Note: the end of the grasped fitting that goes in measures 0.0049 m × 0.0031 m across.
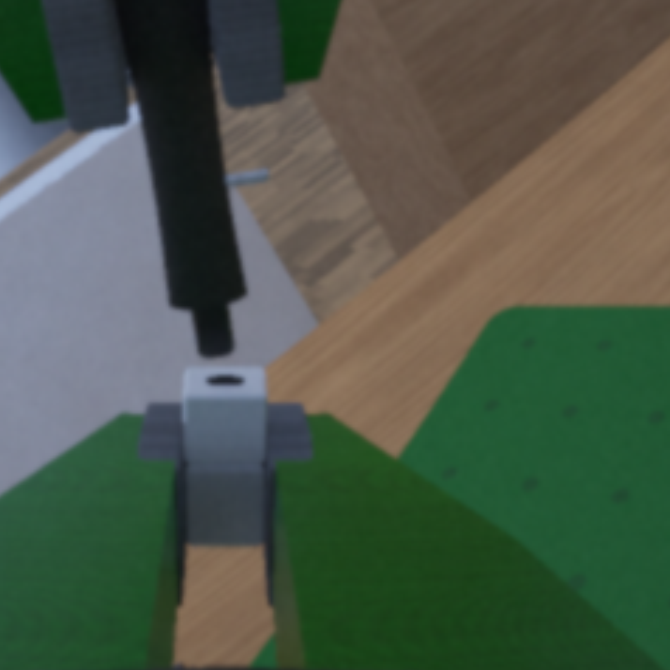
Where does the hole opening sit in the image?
(225, 380)
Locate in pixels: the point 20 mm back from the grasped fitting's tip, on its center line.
(196, 223)
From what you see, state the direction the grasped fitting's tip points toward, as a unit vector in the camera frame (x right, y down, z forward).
[0.11, 0.78, 0.61]
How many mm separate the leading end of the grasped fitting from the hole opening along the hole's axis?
4.4 mm
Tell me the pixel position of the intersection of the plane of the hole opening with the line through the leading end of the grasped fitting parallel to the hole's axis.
(216, 381)
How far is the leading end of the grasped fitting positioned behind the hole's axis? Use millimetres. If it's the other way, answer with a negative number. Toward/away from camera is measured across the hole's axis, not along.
-0.2
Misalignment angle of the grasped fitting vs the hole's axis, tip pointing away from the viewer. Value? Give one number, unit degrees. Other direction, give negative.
20.1
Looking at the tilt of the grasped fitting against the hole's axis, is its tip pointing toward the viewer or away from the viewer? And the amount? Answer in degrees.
away, 20.1°
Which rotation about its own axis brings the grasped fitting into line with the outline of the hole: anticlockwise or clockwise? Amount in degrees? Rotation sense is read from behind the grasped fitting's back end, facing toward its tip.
Can't tell exactly from this view: somewhere between 33.0° clockwise and 1.0° anticlockwise. I'd look again from closer, or from another side.
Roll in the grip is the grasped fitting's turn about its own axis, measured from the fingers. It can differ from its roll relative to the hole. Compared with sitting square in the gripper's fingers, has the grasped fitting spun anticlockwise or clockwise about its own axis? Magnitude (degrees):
Hard to tell from this view: somewhere between 15.0° clockwise and 20.0° anticlockwise. I'd look again from closer, or from another side.
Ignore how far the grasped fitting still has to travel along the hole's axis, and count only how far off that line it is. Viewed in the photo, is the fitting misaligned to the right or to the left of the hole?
Left
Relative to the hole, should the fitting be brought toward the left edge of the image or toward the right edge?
It should be brought toward the right edge.
